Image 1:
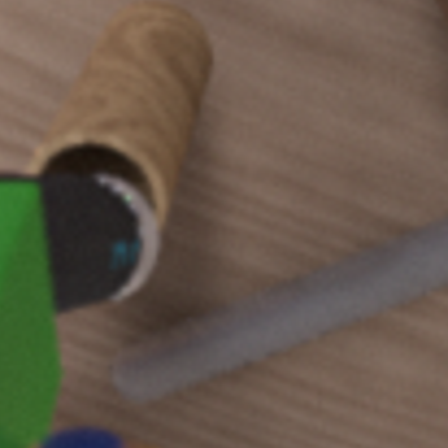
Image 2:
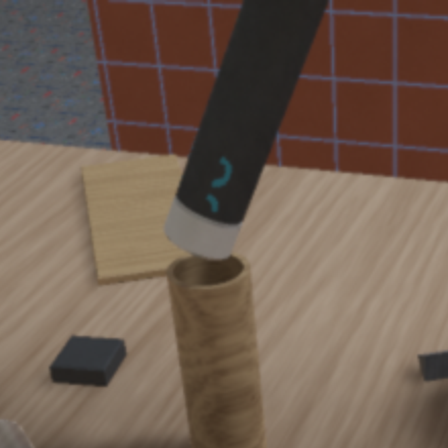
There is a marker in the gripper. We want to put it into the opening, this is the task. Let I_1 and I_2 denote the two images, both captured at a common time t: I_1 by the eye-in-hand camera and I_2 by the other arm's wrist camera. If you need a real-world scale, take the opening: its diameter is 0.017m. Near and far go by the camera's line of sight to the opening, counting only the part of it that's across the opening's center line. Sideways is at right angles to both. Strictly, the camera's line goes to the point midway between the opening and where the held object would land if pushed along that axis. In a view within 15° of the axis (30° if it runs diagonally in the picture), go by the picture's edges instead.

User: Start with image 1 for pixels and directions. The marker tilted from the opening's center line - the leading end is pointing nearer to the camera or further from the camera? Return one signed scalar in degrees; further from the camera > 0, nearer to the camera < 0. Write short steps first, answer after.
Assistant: Leading end at (99, 238)
20 mm back along its center line: (55, 243)
If it were straight, that would be at (70, 314)
The difference has a component of 50.9 px nearer to the camera
At about 6.99 px/mm, that's 50.9 / 6.99 = 7.3 mm
Its back end leans asin(7.3 / 20) = 21° that way, so its leading end points further from the camera
So: 21

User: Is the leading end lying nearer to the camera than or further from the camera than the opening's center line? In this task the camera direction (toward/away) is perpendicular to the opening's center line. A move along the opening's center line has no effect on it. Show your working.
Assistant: Image 1: leading end at (99, 238), opening at (94, 198)
Image 2: leading end at (196, 244), opening at (208, 268)
Let g be the gap along the axis, d the offset away from image 1's camera, and s the offset to the right in image 1
s ≈ 2.6 mm
In image 1 it looks 4.6 mm out along the axis: 0.48 g + 0.88 d - 0.01 s = 4.6
In image 2 it looks 5.9 mm out along the axis: 0.89 g + 0.21 d - 0.41 s = 5.9
Solving: g = 7.6 mm, d = 1.1 mm
So: further

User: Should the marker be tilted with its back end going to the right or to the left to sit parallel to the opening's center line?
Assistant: right
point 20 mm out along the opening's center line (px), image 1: (65, 269)
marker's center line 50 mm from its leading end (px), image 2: (274, 32)
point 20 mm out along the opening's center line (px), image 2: (199, 189)
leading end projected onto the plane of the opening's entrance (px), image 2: (199, 273)
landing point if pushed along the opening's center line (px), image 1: (109, 212)

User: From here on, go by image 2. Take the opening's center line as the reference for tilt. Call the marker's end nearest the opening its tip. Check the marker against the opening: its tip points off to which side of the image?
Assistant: Left

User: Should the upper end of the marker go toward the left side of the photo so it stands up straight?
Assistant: Yes

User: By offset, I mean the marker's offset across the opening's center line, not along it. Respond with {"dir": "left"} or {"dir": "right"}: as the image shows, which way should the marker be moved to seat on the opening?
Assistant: {"dir": "right"}
